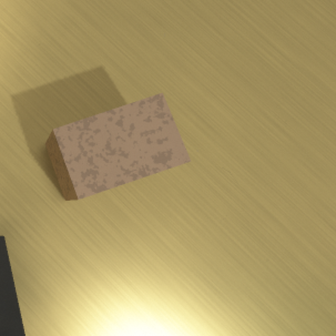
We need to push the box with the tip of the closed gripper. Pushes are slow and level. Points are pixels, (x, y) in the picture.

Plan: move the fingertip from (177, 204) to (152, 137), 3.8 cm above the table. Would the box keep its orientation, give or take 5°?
No
